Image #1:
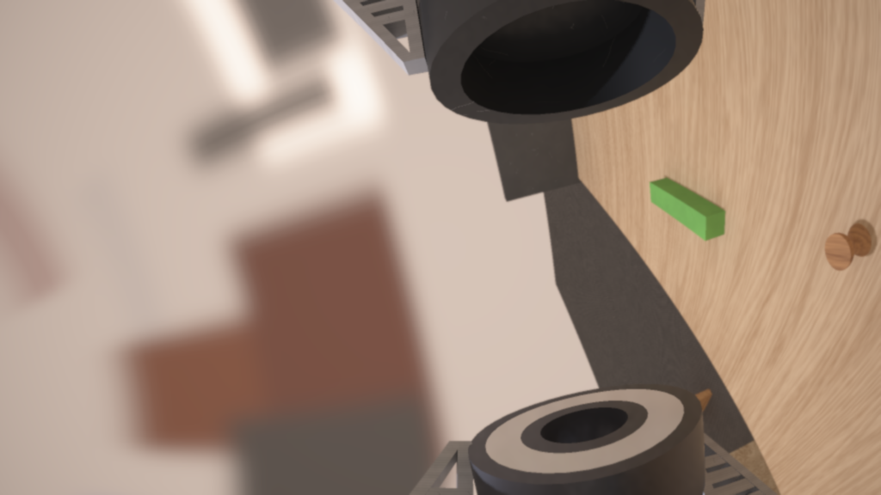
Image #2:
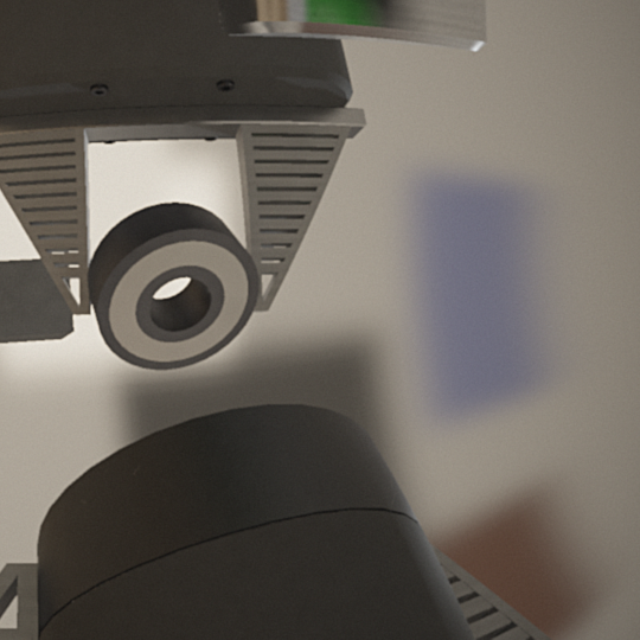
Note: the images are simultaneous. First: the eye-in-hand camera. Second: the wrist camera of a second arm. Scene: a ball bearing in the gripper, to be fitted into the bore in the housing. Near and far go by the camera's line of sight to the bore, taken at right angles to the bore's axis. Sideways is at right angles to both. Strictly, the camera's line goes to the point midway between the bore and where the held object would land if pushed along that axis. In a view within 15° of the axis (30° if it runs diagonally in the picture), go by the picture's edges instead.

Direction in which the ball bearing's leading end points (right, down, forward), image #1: [-0.20, -0.97, 0.15]
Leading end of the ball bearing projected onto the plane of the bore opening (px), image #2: [267, 528]
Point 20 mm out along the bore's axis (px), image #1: [595, 161]
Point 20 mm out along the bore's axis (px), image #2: [191, 445]
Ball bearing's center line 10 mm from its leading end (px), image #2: [170, 284]
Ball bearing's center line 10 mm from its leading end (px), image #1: [590, 468]

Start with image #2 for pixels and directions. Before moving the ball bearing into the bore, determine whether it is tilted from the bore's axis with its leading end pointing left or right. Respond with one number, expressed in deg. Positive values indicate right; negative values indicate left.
2

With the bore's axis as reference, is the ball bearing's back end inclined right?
No

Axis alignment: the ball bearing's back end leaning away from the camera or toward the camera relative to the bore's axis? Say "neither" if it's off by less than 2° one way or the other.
Toward

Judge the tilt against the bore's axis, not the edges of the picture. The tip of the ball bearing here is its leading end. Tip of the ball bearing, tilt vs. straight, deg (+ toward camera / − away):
-5°
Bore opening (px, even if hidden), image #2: [216, 534]
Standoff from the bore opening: 68.6 mm
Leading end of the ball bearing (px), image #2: [181, 305]
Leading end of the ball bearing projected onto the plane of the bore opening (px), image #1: [528, 74]
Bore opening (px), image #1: [571, 69]
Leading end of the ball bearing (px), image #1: [584, 423]
